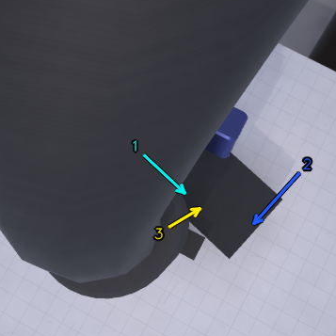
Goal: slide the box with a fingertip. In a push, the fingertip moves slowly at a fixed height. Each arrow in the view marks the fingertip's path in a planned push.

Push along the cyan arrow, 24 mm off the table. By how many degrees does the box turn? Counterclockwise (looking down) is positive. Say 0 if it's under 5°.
20
